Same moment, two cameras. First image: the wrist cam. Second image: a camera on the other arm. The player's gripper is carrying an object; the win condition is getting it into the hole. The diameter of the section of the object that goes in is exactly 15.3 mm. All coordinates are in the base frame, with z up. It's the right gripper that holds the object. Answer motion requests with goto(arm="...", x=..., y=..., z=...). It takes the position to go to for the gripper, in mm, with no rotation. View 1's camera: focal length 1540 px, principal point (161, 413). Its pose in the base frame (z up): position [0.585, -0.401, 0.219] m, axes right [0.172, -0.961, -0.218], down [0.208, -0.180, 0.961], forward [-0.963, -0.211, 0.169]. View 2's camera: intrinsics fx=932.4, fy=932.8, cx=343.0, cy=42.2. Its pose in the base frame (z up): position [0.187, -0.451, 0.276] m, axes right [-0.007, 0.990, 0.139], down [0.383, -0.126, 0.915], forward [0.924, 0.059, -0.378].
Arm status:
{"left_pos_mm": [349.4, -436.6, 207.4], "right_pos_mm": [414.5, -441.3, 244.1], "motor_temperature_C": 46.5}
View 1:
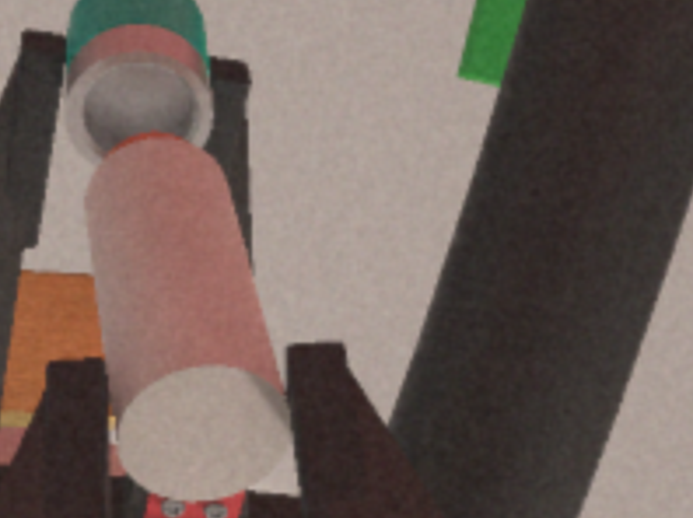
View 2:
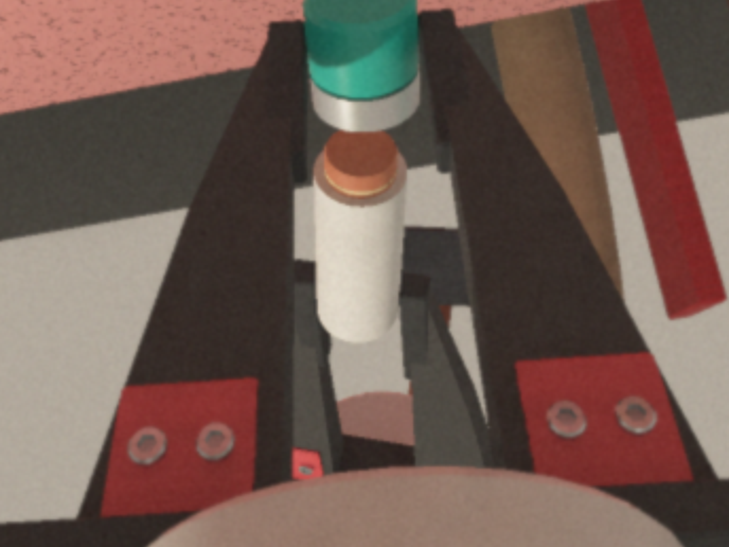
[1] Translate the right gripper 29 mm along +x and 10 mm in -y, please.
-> goto(arm="right", x=443.5, y=-451.3, z=244.1)

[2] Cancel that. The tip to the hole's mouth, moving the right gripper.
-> goto(arm="right", x=404.4, y=-439.3, z=236.2)
